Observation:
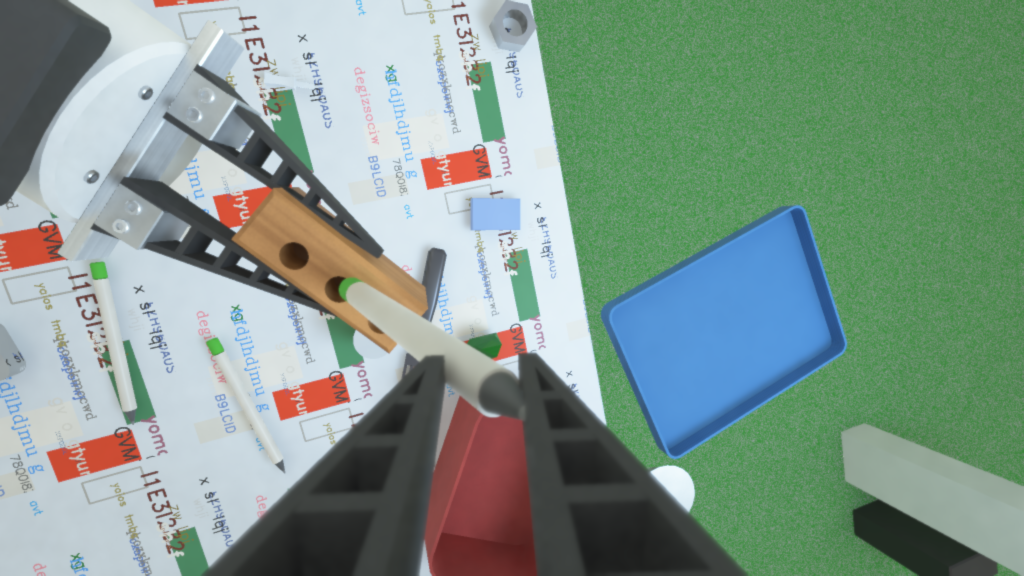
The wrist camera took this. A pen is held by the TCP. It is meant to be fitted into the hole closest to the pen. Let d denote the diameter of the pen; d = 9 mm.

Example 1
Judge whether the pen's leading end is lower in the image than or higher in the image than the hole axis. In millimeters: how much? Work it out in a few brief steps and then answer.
Leading end at (351, 289), hole at (338, 289)
Gap along the axis ≈ 1.3 mm
Pushed straight in, it lands at (351, 288)
Its miss has a component of 0.8 px up in the image
Scale that way ≈ 2.66 px/mm
Offset = 0.8 / 2.66 = 0.3 mm
So: higher, 0.3 mm
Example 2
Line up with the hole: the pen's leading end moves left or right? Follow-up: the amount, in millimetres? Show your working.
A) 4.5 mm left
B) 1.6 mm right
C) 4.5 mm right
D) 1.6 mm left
Leading end at (351, 289), hole at (338, 289)
Gap along the axis ≈ 1.3 mm
Pushed straight in, it lands at (351, 288)
Its miss has a component of 12.7 px right
Scale that way ≈ 2.83 px/mm
Offset = 12.7 / 2.83 = 4.5 mm
So: A
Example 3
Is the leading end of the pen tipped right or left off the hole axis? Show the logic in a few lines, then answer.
Leading end at (351, 289)
50 mm back along its center line: (391, 317)
If it were straight, that would be at (330, 326)
The difference has a component of 61.0 px right
At about 3.75 px/mm, that's 61.0 / 3.75 = 16.3 mm
Its back end leans asin(16.3 / 50) = 19° that way, so its leading end points left
So: left
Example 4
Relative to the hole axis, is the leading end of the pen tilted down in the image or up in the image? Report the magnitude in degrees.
down, 1 degree
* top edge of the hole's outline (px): (337, 276)
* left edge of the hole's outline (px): (324, 290)
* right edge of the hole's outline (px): (353, 289)
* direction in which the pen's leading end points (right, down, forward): [-0.50, -0.17, 0.85]
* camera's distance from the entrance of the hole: 19.6 cm
